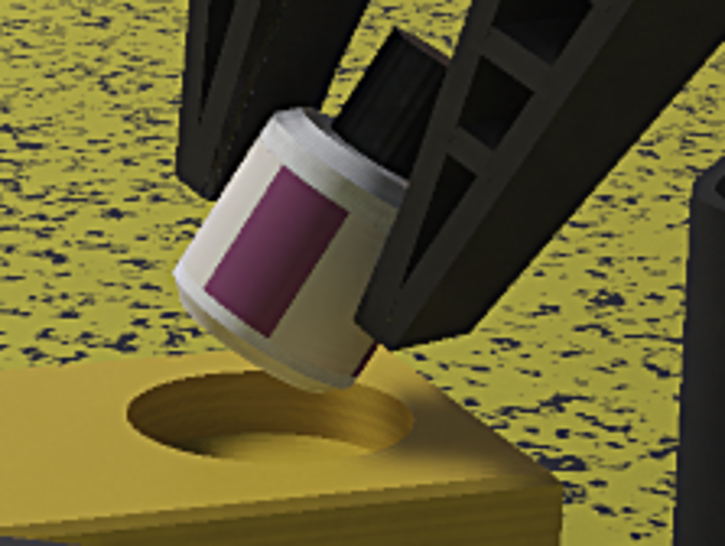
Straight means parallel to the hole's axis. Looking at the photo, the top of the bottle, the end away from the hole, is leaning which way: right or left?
right
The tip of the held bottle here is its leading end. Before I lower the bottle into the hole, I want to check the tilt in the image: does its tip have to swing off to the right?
Yes
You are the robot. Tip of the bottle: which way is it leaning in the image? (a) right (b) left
b
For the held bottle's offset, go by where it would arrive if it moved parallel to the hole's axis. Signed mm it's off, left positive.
2 mm
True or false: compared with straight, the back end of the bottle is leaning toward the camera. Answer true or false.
false
